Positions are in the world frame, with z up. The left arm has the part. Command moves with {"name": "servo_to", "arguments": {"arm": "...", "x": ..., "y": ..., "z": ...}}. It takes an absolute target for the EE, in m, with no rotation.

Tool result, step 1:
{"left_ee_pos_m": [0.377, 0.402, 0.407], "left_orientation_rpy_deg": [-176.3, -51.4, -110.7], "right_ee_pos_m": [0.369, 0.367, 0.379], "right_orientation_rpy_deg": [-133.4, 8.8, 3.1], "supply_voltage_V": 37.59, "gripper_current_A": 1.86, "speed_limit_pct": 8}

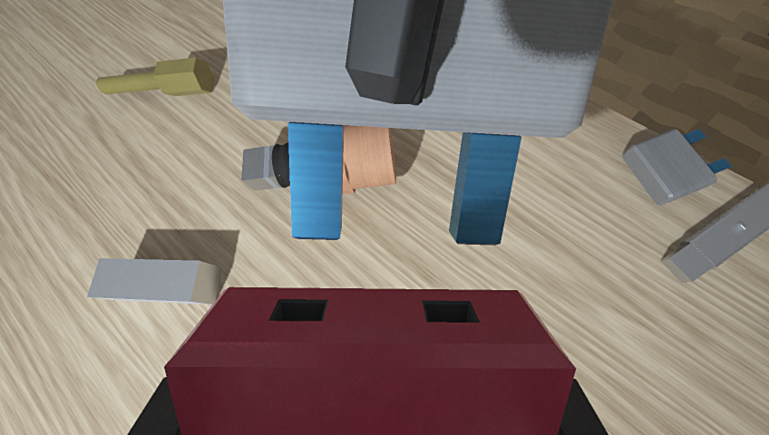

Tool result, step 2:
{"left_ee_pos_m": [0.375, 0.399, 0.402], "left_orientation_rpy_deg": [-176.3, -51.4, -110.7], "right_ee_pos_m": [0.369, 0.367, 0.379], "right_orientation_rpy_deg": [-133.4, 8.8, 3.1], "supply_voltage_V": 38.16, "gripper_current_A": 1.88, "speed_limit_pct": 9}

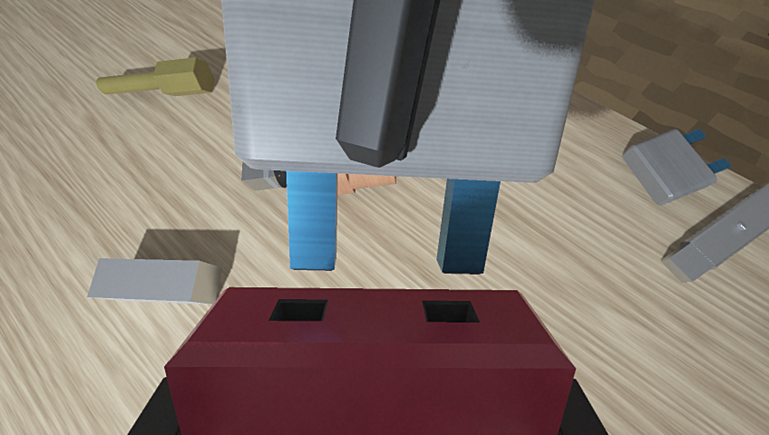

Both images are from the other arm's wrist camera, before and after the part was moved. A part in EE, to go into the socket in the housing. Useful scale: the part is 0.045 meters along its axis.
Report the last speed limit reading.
9%
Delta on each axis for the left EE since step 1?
[-0.002, -0.003, -0.005]
